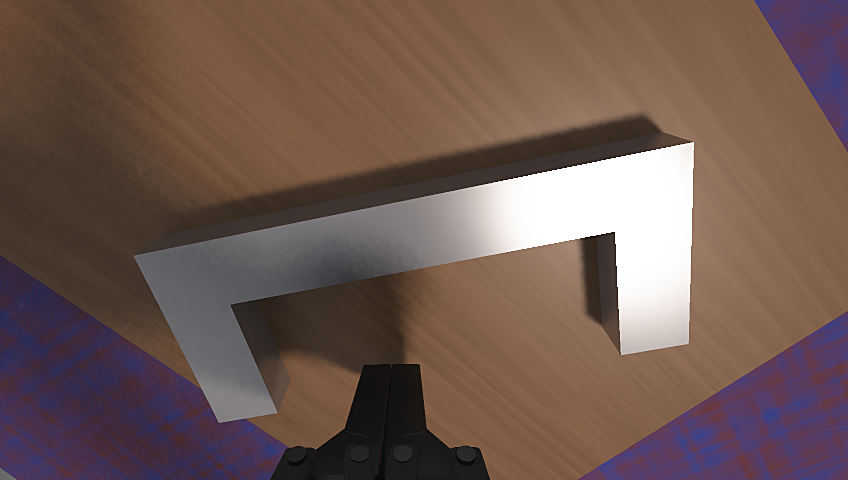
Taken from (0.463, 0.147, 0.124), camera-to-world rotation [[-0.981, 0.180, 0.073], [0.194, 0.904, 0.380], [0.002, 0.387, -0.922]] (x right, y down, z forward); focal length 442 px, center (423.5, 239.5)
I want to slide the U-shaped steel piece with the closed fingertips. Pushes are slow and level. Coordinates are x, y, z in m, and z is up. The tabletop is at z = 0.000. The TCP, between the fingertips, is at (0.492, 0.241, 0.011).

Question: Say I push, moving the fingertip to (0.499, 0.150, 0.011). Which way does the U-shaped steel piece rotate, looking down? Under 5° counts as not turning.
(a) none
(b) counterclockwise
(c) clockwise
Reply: c
